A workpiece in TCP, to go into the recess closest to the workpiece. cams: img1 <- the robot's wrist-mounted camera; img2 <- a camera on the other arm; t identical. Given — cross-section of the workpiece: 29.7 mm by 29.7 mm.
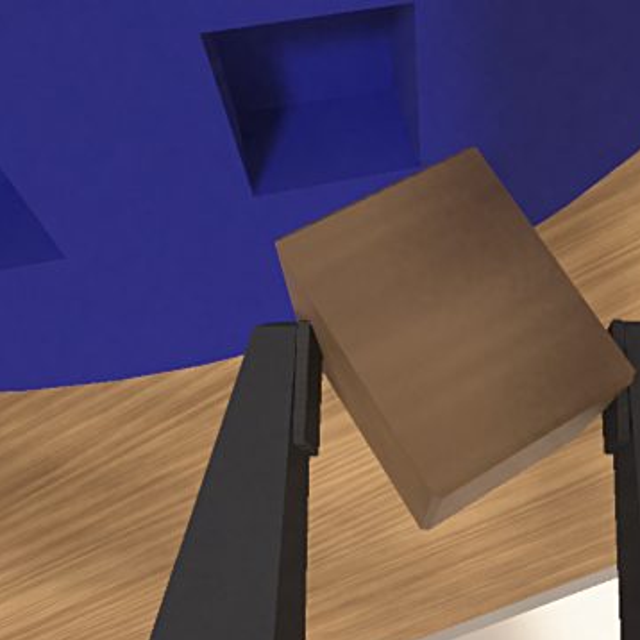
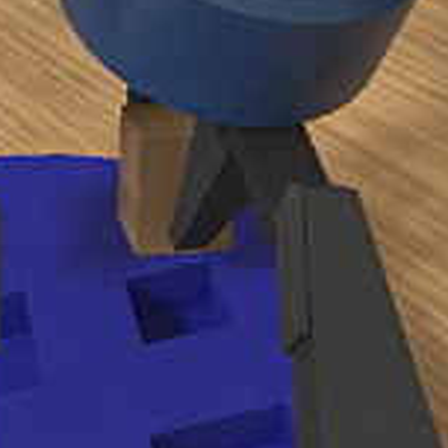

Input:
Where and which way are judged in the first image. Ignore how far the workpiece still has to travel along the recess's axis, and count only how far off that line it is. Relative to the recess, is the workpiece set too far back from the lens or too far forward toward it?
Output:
Too far back from the lens, 1 mm.
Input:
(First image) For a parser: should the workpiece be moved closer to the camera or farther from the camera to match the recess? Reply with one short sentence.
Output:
It should be moved closer to the camera.
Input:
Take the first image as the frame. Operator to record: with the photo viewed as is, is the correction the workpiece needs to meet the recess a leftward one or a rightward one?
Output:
Leftward
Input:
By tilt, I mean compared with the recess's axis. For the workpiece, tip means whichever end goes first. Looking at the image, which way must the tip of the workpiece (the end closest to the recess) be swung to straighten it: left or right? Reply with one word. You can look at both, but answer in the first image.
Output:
right
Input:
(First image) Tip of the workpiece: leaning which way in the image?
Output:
Left
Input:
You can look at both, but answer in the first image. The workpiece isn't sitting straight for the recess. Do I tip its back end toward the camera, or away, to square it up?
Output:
Toward
